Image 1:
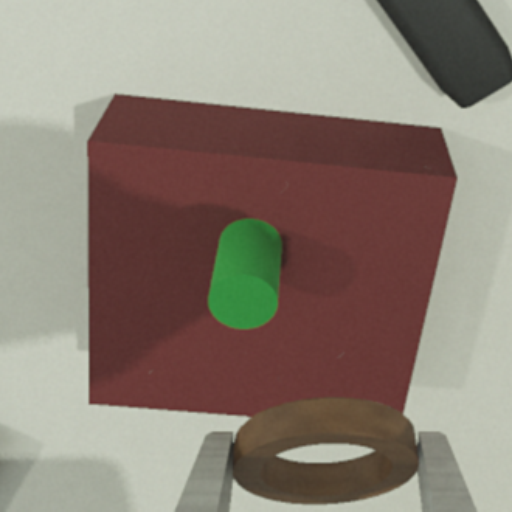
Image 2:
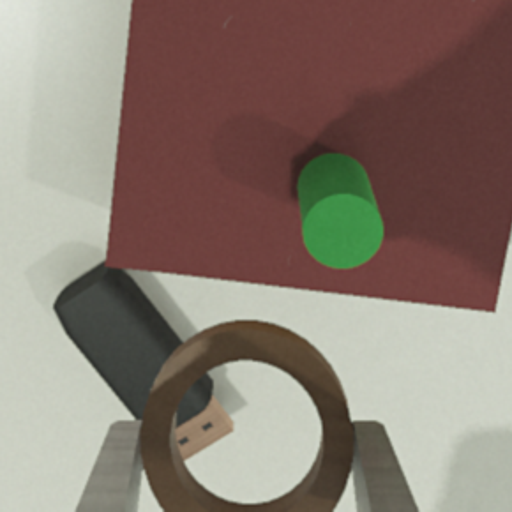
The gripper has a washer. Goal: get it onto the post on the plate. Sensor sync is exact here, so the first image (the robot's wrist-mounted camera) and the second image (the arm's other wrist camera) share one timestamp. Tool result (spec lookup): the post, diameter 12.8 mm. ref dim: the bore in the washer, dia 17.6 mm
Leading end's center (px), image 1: [324, 437]
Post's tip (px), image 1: [243, 302]
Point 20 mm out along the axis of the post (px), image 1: [231, 392]
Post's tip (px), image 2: [342, 231]
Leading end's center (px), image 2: [248, 425]
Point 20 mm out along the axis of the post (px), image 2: [358, 302]
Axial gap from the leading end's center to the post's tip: 34.0 mm
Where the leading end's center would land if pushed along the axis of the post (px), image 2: [250, 273]
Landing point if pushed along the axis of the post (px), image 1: [322, 269]
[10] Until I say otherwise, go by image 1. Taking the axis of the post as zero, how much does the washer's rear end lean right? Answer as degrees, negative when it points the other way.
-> 3
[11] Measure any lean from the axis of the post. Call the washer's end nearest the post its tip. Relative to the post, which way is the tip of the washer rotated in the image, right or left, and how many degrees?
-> Left, 3 degrees
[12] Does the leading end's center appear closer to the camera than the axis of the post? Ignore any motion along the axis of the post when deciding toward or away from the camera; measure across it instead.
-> Yes
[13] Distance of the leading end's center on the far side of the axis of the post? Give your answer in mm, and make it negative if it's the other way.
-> -8.5
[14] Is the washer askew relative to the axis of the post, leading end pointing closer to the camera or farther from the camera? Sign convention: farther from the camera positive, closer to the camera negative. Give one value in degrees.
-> -17
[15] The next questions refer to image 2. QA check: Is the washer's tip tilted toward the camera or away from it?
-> The tip is tilted 17° away from the camera.
